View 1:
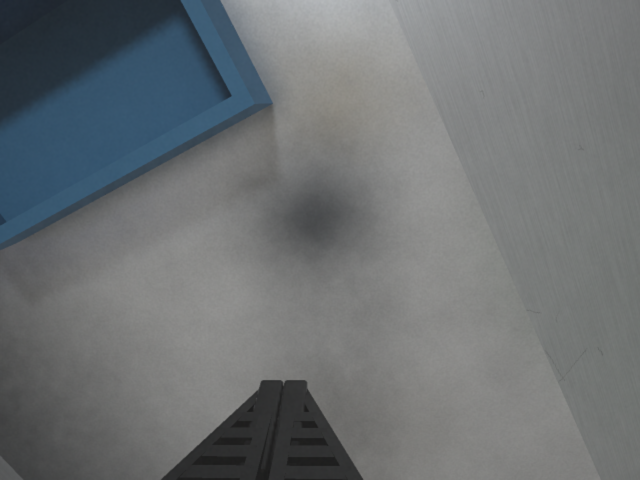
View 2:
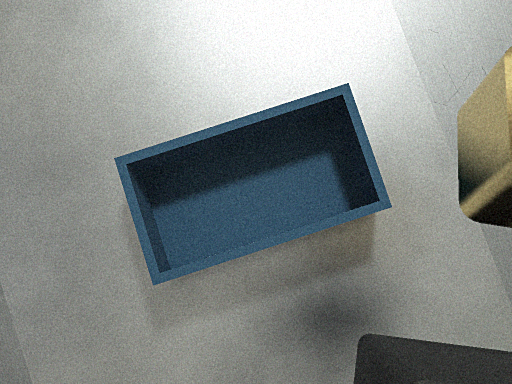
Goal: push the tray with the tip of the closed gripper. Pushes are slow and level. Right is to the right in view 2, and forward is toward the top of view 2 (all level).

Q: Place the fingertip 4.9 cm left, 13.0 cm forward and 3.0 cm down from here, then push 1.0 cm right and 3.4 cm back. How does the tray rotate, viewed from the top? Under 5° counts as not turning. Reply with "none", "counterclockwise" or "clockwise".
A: clockwise
